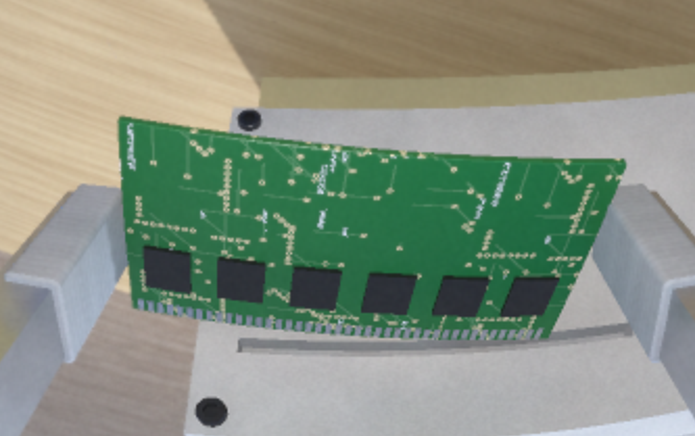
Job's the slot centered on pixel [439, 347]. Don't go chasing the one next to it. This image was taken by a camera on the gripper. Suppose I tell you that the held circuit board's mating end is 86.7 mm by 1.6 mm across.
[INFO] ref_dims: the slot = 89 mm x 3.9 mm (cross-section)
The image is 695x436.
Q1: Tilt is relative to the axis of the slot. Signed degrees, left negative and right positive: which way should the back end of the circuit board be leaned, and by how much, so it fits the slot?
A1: -6.3°
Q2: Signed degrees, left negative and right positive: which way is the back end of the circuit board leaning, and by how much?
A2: +6.3°
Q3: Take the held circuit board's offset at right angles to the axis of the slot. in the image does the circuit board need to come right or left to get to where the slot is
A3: right
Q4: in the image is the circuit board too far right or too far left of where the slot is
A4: too far left
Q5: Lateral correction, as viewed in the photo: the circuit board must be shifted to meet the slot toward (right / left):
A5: Right
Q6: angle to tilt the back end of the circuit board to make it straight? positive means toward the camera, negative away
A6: +12.5°
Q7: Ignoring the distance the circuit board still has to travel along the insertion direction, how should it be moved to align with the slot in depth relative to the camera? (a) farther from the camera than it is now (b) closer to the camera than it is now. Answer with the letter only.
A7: a
